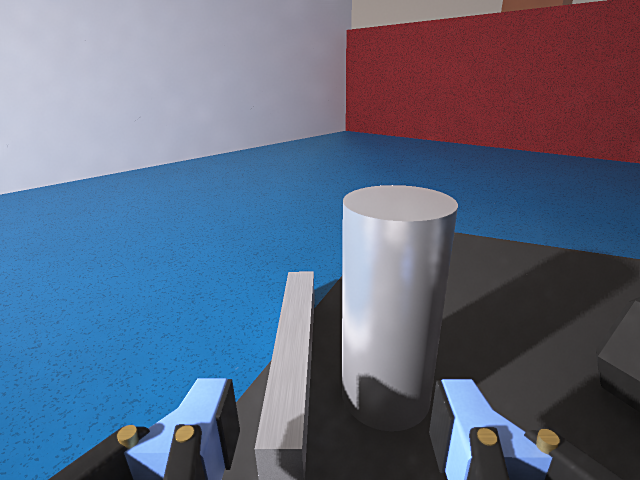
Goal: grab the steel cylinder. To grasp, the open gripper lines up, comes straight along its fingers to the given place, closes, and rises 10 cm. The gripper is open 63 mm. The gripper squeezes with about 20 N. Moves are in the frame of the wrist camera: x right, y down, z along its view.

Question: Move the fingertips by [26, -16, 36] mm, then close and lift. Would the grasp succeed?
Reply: No.

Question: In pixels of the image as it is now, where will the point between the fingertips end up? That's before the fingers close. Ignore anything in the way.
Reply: [393, 329]

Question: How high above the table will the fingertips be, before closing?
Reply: 50 mm

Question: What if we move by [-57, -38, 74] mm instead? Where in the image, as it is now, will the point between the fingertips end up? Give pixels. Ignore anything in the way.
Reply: [217, 269]

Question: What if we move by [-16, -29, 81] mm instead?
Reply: [298, 285]

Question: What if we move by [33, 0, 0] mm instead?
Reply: [436, 405]

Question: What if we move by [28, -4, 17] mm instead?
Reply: [406, 373]
